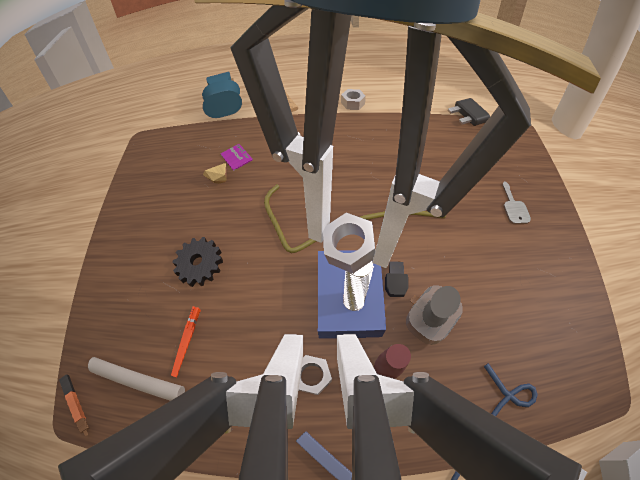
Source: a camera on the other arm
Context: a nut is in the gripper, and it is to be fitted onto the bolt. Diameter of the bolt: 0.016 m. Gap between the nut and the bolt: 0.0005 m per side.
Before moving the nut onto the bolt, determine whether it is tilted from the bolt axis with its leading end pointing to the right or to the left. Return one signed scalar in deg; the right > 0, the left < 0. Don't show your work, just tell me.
+8.9

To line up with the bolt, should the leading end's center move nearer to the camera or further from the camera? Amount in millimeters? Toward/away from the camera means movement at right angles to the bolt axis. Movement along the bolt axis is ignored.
Nearer, 2 mm

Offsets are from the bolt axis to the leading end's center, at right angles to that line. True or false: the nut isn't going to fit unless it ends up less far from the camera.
True

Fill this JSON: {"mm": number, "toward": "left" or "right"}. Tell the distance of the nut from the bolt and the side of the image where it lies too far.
{"mm": 6, "toward": "left"}

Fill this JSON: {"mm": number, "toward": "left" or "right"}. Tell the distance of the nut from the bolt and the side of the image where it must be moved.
{"mm": 6, "toward": "right"}

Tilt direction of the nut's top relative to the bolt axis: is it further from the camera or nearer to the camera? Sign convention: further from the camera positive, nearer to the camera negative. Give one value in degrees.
-6.5

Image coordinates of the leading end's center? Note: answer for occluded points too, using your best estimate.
[351, 248]

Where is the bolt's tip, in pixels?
[359, 264]

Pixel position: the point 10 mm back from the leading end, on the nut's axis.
[349, 240]

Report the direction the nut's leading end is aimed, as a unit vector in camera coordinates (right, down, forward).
[0.20, 0.42, 0.88]

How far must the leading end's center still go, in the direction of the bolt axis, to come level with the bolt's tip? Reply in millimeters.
14 mm

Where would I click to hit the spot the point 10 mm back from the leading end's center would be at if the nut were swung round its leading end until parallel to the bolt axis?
[352, 239]

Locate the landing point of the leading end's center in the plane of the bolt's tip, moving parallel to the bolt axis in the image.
[350, 259]
